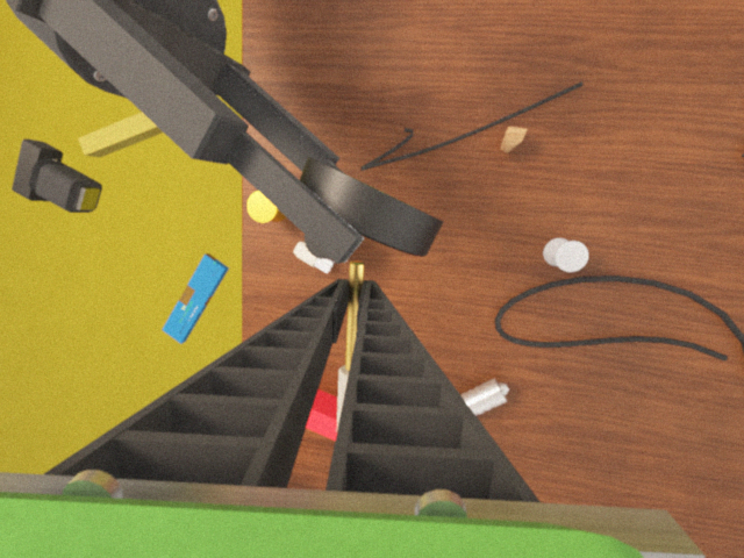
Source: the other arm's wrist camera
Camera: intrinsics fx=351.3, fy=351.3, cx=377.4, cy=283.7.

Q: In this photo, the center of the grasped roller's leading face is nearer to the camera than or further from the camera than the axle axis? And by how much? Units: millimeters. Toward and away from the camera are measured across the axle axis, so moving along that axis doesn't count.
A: Can't tell exactly from this view: somewhere between 6 mm nearer and 5 mm further. A closer look or another angle would help.

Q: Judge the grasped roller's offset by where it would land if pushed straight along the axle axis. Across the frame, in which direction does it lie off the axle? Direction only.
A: right

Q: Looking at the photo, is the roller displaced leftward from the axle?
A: No

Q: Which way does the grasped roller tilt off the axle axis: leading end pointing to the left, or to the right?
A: Left

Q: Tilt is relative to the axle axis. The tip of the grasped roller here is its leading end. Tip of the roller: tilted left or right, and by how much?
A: Left by 21°

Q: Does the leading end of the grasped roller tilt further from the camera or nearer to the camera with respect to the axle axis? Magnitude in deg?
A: Further, 2°

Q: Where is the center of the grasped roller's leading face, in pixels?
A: (361, 225)

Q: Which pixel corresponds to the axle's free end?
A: (357, 261)

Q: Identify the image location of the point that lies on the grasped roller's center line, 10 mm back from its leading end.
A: (372, 201)

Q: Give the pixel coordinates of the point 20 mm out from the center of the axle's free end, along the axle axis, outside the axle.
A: (359, 211)

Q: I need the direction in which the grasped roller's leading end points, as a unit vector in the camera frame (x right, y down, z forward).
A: [-0.42, 0.88, 0.24]

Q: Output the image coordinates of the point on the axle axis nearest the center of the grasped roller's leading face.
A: (359, 224)

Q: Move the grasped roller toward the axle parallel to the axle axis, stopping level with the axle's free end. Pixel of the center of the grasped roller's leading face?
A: (360, 262)
